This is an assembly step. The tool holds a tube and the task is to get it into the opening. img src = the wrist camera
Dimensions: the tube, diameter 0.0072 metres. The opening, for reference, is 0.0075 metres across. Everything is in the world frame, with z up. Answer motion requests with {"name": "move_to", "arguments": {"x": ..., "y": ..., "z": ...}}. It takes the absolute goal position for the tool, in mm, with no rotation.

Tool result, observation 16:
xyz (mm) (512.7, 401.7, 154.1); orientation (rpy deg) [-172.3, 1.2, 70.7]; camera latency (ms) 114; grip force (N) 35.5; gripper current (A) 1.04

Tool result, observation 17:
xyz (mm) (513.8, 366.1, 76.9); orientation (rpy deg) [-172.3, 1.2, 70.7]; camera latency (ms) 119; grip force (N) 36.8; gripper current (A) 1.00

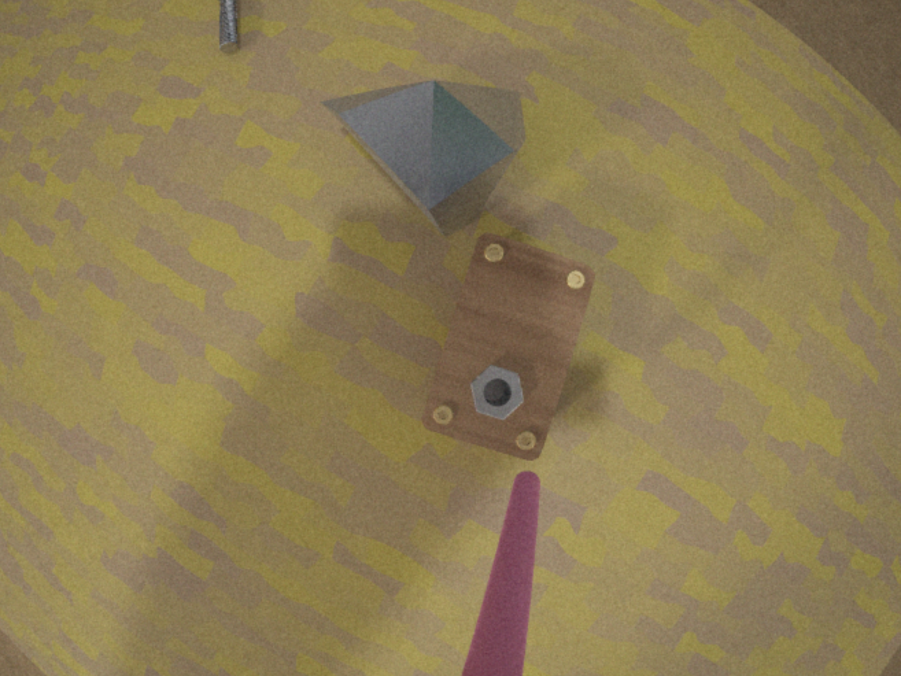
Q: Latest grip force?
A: 36.8 N
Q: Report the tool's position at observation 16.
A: (512.7, 401.7, 154.1)
